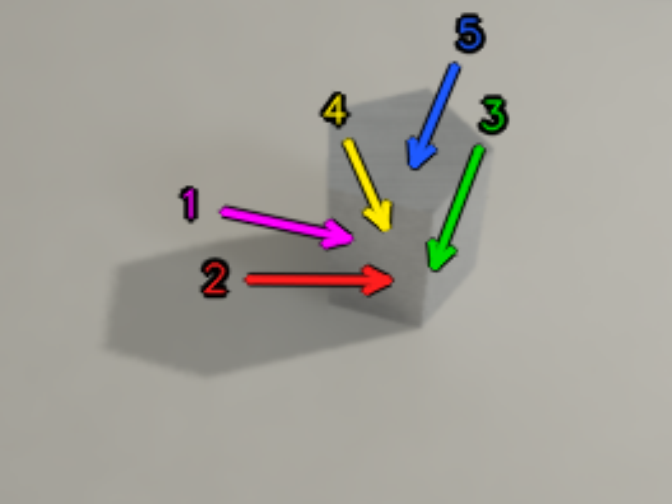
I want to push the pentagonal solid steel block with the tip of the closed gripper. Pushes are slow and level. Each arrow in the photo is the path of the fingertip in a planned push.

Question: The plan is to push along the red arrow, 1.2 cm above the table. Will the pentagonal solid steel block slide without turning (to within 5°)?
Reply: No
